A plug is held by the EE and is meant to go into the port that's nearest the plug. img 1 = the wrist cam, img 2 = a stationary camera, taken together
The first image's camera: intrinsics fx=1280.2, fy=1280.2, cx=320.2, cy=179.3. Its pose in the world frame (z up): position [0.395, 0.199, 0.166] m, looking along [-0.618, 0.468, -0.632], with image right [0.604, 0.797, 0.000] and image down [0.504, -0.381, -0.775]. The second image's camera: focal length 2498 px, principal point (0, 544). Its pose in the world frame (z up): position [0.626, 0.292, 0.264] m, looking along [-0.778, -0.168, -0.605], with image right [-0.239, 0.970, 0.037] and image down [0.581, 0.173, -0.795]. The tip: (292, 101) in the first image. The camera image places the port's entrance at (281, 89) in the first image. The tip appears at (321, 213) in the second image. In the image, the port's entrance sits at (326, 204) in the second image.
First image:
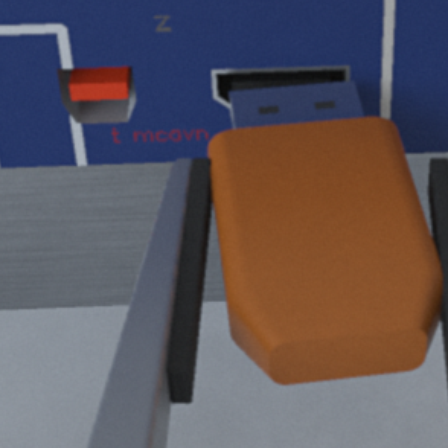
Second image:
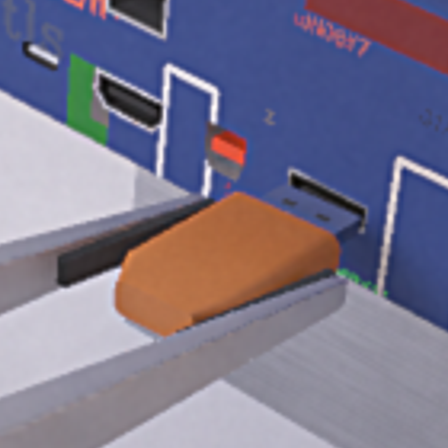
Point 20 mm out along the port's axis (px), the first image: (288, 203)
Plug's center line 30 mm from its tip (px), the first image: (333, 287)
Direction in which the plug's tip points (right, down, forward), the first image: [-0.15, -0.63, 0.76]
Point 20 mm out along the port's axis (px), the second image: (233, 248)
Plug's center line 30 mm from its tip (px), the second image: (193, 289)
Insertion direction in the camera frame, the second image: [0.74, -0.39, 0.55]
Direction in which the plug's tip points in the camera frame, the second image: [0.68, -0.44, 0.59]
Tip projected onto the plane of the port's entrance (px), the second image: (331, 208)
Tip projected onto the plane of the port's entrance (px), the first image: (291, 90)

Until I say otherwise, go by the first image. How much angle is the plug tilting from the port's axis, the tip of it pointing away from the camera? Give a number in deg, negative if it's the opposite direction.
-1

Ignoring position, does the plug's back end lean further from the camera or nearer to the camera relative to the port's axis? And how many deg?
Further, 1°

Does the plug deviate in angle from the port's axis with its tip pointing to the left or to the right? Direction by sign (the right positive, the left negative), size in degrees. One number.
-5

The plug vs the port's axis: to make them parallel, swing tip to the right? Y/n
Yes

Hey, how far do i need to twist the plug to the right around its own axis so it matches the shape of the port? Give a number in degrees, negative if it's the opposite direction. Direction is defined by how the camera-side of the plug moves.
0

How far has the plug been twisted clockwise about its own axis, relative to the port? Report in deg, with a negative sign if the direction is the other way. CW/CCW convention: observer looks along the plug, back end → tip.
0

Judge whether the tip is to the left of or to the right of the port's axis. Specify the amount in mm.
Right, 1 mm

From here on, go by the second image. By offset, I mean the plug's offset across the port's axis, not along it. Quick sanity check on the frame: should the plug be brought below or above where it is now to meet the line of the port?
Above

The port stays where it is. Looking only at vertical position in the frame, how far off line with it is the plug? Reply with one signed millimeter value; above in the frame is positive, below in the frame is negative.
-1 mm
